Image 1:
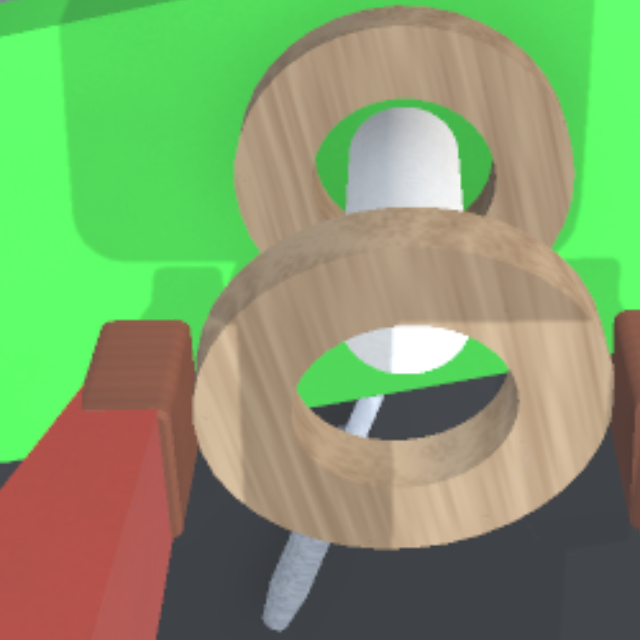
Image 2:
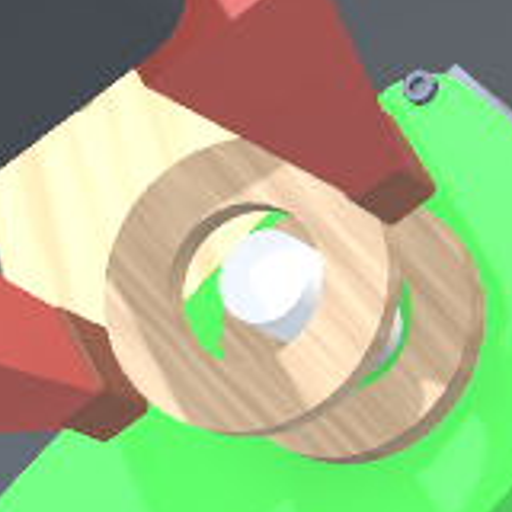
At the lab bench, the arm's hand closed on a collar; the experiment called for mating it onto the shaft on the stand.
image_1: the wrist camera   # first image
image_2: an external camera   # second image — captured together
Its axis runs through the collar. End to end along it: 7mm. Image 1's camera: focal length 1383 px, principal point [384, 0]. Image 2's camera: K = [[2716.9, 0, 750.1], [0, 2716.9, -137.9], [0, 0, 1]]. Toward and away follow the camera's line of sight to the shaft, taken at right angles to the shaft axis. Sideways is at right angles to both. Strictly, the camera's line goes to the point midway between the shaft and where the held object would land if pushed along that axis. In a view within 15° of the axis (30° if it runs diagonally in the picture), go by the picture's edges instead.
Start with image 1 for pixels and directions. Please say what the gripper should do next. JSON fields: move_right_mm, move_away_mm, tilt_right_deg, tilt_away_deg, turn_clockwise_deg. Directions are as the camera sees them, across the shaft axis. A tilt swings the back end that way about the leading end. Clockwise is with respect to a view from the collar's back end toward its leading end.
{"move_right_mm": 0.5, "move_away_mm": -3.2, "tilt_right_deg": -4, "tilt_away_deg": -8, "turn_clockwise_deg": 0}
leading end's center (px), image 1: [401, 363]
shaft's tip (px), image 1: [405, 320]
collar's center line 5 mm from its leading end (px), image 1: [404, 398]
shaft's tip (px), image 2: [262, 275]
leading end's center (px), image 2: [259, 289]
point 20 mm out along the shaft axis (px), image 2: [202, 242]
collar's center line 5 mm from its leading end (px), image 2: [248, 283]
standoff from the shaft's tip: 3.4 mm
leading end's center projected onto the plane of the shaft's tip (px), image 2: [269, 294]
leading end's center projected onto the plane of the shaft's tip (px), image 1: [401, 344]

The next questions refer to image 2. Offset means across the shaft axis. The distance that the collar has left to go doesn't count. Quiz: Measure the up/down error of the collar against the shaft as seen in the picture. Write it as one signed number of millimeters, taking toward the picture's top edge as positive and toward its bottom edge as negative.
-2.0 mm

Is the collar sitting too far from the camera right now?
No

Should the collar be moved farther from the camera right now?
Yes
